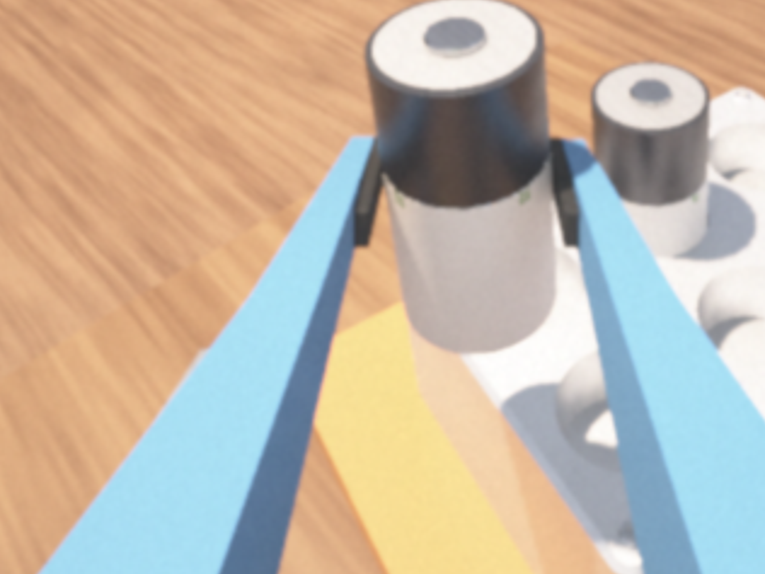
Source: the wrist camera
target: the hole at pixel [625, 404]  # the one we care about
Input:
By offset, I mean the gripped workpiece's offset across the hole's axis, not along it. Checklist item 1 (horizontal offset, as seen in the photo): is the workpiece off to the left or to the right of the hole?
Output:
Left

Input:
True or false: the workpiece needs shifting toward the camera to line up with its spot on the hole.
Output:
False

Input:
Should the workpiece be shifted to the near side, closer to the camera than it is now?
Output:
No
